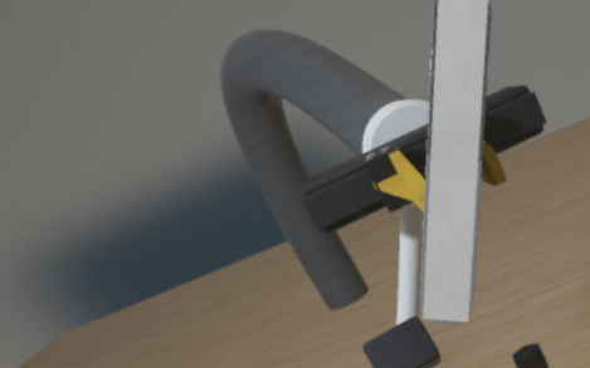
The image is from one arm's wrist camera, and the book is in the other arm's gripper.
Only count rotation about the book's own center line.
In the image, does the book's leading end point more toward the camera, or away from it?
Toward
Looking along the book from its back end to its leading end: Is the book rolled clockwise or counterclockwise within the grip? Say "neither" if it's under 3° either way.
Counterclockwise
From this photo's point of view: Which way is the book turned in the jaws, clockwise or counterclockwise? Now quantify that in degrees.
30° clockwise
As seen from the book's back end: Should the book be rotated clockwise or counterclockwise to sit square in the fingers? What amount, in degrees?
30° clockwise
